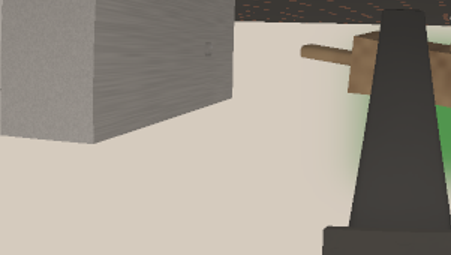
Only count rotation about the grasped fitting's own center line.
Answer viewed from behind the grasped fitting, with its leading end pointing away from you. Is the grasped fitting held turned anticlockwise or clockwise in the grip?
anticlockwise

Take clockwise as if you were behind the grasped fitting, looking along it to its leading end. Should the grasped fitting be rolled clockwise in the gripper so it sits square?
yes

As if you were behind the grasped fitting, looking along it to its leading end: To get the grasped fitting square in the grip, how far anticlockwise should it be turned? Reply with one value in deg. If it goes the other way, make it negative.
-33
